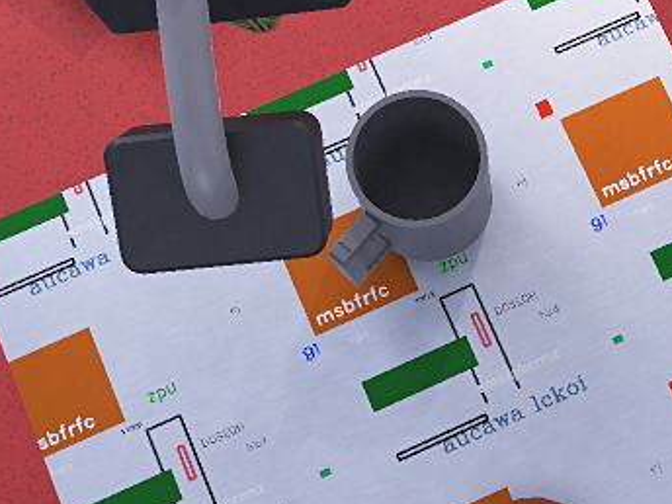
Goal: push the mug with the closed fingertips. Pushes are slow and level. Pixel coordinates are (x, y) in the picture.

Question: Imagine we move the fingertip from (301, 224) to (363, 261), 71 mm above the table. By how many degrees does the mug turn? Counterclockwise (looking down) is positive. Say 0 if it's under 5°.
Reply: 20
